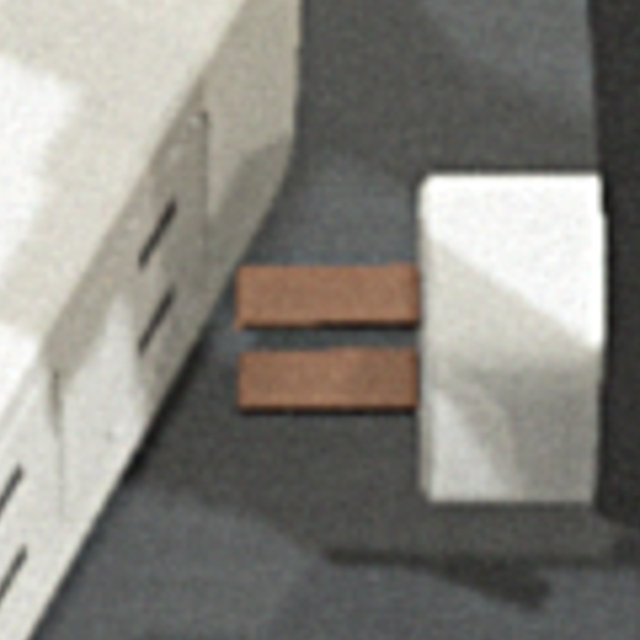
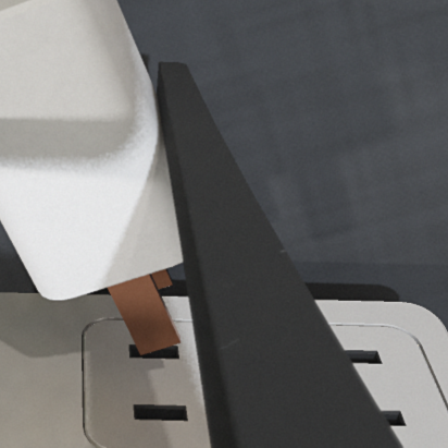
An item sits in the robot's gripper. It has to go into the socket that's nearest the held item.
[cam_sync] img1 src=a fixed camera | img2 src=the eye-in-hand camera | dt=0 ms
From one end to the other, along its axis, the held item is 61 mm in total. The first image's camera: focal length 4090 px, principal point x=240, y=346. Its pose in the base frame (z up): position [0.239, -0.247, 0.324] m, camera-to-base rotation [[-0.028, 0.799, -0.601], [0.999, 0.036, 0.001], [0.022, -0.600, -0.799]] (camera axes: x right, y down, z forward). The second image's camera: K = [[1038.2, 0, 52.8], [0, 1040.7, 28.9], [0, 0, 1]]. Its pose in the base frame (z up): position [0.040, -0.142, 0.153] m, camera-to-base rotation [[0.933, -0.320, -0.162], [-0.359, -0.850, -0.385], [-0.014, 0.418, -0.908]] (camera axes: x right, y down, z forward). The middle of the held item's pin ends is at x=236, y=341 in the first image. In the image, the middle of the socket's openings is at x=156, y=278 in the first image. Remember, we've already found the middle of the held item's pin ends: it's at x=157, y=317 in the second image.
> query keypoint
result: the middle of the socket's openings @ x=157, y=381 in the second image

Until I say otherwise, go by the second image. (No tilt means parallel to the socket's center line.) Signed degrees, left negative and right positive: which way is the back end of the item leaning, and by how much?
-23°
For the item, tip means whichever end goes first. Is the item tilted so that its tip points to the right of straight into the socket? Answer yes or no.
yes
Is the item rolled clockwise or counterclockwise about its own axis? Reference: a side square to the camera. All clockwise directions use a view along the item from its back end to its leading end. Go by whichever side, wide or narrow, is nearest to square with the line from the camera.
clockwise
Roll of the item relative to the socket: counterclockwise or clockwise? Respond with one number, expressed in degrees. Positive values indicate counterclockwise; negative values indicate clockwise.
0
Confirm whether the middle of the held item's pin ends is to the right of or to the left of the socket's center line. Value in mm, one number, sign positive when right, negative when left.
-0.7
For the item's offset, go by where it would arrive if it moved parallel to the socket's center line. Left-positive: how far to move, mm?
-0.7 mm
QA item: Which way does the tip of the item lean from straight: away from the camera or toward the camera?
The tip leans 6° away from the camera.
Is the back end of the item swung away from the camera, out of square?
No
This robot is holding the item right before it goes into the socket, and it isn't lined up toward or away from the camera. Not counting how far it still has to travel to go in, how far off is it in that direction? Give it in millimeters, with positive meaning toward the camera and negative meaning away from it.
-5.0 mm
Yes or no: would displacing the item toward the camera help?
Yes
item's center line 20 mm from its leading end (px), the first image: x=456, y=340
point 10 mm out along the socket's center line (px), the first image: x=257, y=315
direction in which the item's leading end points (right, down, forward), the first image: [-1.00, 0.01, 0.02]
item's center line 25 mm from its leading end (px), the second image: x=98, y=192
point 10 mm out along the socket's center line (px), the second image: x=161, y=329
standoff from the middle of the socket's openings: 8.0 mm
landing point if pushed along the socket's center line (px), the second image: x=154, y=357
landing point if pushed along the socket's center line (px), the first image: x=156, y=312
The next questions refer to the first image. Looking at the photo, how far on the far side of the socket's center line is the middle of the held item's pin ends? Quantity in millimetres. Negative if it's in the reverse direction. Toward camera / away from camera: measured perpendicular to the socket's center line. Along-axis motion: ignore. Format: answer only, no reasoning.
4.1
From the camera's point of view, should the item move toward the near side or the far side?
Toward the near side.
